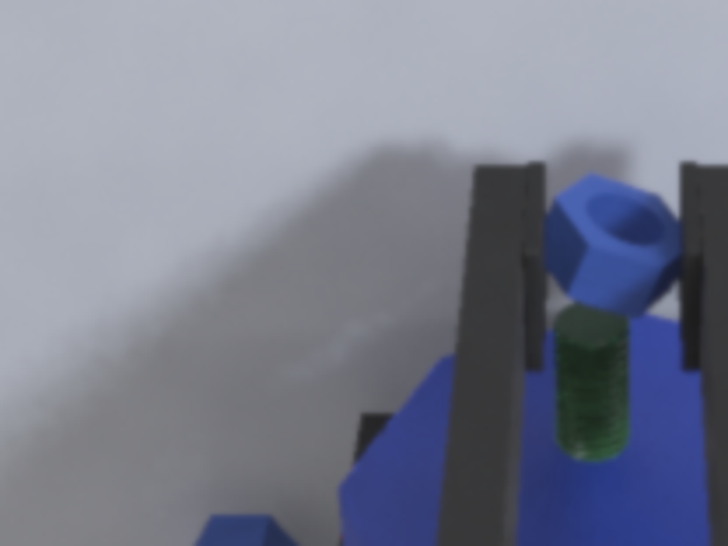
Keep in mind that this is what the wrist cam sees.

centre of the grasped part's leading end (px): [601, 272]
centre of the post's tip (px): [591, 320]
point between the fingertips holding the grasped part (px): [612, 219]
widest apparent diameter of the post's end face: 75 px
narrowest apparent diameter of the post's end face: 46 px
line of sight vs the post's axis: 52.7°
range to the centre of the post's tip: 20.6 cm
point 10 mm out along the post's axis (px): [591, 239]
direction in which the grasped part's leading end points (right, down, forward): [-0.35, 0.78, 0.52]
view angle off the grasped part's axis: 57.4°
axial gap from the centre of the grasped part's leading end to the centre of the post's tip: 6.2 mm
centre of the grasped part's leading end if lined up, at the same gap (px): [591, 271]
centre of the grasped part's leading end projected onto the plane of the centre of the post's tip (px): [601, 321]
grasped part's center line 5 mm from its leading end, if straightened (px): [601, 231]
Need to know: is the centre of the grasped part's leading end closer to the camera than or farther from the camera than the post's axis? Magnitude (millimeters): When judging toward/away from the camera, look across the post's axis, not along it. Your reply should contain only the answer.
0.2 mm closer
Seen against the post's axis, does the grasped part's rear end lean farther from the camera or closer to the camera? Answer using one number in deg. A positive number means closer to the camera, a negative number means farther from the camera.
-0.7
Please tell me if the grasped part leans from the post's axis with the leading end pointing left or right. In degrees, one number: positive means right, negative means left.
-20.8
